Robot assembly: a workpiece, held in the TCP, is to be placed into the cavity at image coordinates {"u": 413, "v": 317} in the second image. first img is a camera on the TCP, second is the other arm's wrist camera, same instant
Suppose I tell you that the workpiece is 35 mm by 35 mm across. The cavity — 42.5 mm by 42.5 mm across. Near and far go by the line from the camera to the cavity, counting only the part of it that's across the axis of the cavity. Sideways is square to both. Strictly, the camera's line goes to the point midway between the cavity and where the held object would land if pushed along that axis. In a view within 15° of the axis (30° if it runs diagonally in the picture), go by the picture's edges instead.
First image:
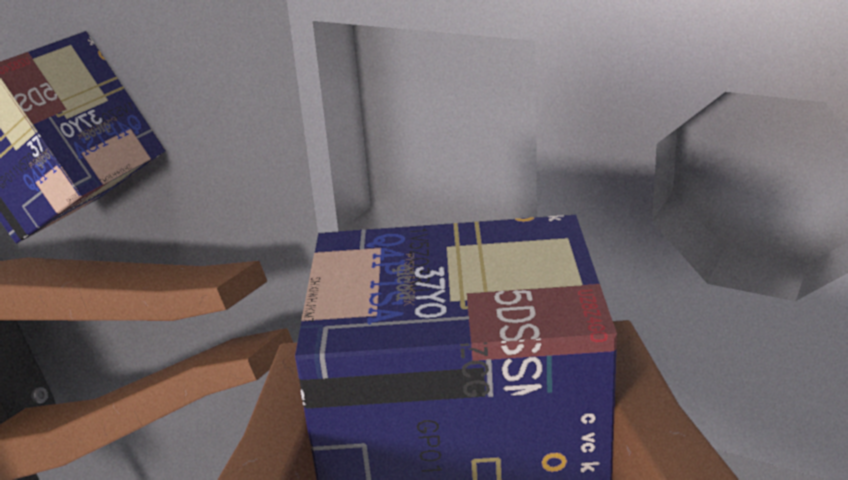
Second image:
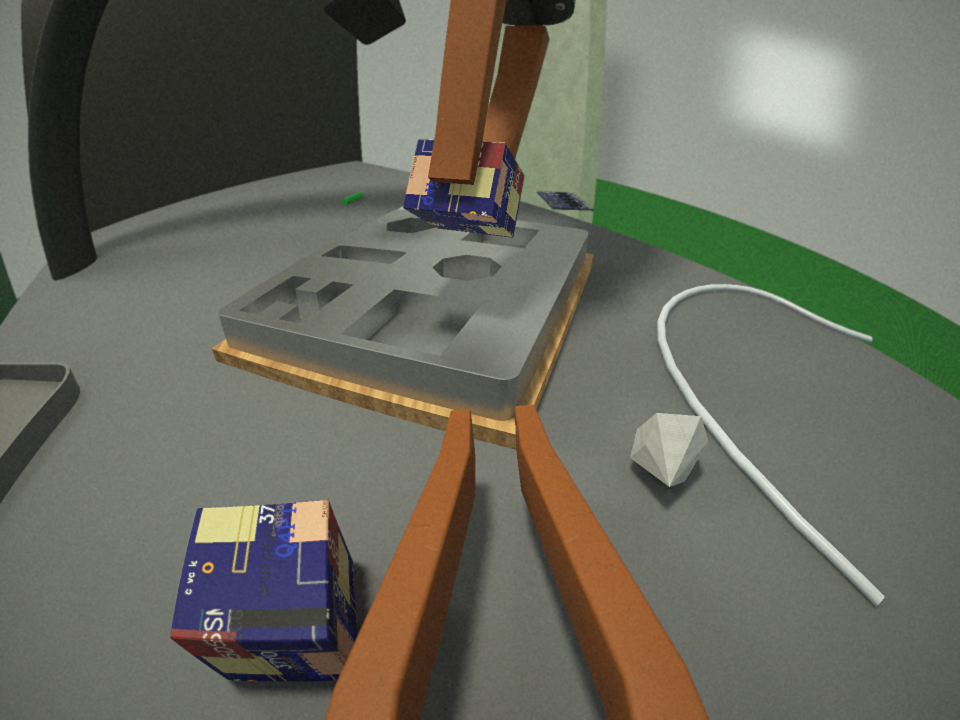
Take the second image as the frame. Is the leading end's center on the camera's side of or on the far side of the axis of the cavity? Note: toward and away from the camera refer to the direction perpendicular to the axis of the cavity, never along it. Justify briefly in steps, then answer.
The second image: leading end at [461, 223], cavity at [413, 317]
The first image: leading end at [454, 329], cavity at [425, 147]
Let g be the gap along the axis, d the offset away from the second image's camera, and s the offset to the right in the second image
s ≈ 20.2 mm
In the second image it looks 36.1 mm out along the axis: 0.88 g + 0.47 d - 0.03 s = 36.1
In the first image it looks 12.6 mm out along the axis: 0.6 g - 0.77 d + 0.19 s = 12.6
Solving: g = 33.7 mm, d = 14.9 mm
Answer: Far side
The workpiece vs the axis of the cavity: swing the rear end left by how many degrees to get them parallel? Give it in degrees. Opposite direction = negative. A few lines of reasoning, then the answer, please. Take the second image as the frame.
Leading end at [461, 223]
10 mm back along its center line: [465, 199]
If it were straight, that would be at [461, 199]
The difference has a component of 5.6 px right
At about 2.54 px/mm, that's 5.6 / 2.54 = 2.2 mm
Its rear end leans asin(2.2 / 10) = 13° that way, so its leading end points left
Answer: +13
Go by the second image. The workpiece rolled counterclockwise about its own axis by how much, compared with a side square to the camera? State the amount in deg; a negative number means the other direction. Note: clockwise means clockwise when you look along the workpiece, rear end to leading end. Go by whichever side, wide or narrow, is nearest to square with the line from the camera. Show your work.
Across its leading end, its midline runs from [421, 219] to [503, 228]
Square to the camera, that would run from [417, 215] to [504, 231]
So it's rolled about 22° clockwise
Answer: -22
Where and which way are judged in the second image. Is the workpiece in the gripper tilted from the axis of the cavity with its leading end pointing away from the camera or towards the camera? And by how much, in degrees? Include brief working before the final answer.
If it were straight, the workpiece would be seen about 74° from end-on
It's seen about 101° from end-on
Its rear end leans 101 - 74 = 27° away from the camera, so its leading end points towards the camera
Answer: Towards, 27 degrees
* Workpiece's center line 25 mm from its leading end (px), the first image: [462, 446]
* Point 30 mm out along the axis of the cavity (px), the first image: [330, 220]
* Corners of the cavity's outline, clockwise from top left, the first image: [312, 20], [535, 40], [537, 274], [338, 232]
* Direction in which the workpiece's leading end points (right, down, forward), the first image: [-0.02, -0.47, 0.88]
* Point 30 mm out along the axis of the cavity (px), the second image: [408, 246]
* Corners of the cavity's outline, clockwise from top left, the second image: [340, 334], [394, 289], [482, 303], [440, 355]
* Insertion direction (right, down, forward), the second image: [-0.01, 0.83, 0.56]
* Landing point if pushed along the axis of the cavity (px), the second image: [462, 298]
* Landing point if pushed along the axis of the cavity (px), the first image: [543, 227]
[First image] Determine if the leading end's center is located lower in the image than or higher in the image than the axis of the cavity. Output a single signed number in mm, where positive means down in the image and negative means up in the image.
+24.3
